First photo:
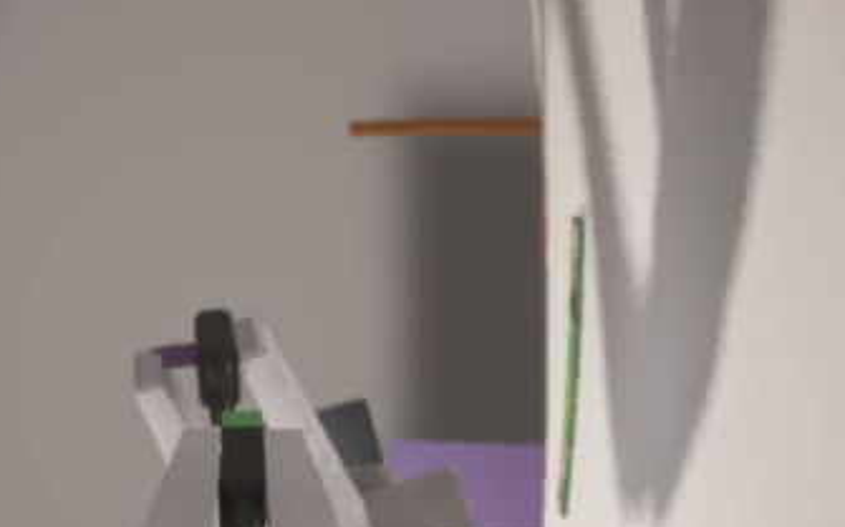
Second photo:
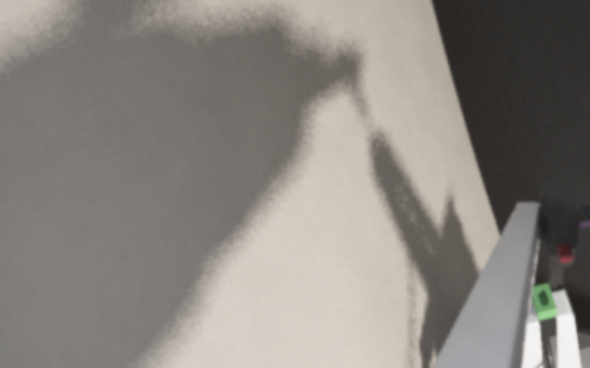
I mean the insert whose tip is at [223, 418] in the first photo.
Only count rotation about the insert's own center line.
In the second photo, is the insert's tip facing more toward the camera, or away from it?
away
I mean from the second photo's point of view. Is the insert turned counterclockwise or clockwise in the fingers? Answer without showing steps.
counterclockwise
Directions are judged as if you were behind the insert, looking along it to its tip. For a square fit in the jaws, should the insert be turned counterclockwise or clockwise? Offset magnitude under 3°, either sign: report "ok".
clockwise
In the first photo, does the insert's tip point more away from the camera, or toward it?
toward
